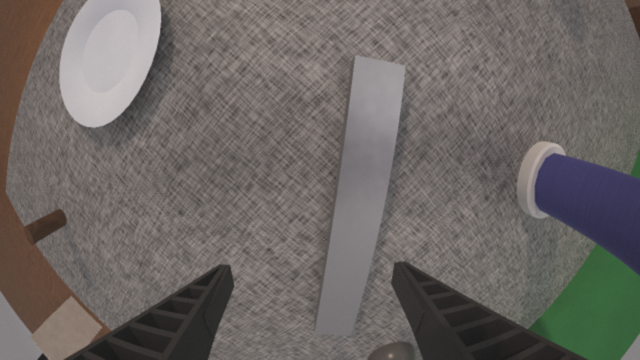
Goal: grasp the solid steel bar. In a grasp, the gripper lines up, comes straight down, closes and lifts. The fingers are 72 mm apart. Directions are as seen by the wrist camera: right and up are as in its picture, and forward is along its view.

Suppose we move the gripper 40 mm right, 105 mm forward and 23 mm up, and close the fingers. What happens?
It swings in the fingers, since they grip too far from its center of mass.

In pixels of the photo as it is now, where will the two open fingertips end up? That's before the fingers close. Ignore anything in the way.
[321, 204] and [403, 202]

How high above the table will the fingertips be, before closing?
5 mm

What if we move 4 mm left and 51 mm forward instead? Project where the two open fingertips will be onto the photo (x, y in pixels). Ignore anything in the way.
[252, 246] and [364, 244]

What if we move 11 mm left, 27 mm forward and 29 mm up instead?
[227, 206] and [361, 205]
